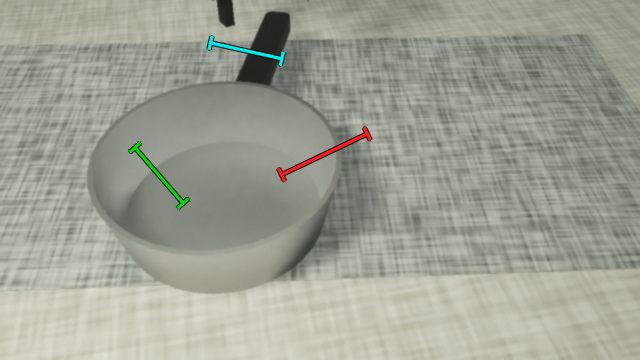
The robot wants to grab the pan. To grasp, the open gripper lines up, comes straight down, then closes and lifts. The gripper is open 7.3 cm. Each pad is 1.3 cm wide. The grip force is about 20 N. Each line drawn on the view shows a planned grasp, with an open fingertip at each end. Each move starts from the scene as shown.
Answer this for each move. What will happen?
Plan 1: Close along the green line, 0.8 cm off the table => It swings in the fingers, since they grip too far from its center of mass.
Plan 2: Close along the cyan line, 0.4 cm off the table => A finger hits the pan on the way in.
